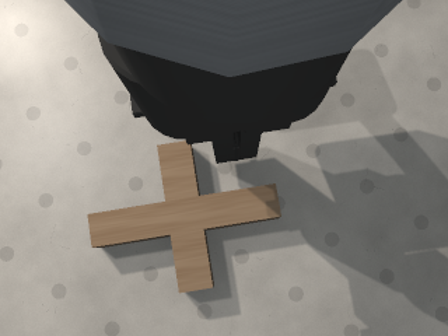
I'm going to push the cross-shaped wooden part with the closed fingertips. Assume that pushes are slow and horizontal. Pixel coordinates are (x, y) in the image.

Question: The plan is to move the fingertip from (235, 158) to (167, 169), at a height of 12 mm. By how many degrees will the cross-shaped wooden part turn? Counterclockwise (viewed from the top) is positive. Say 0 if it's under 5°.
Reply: 29
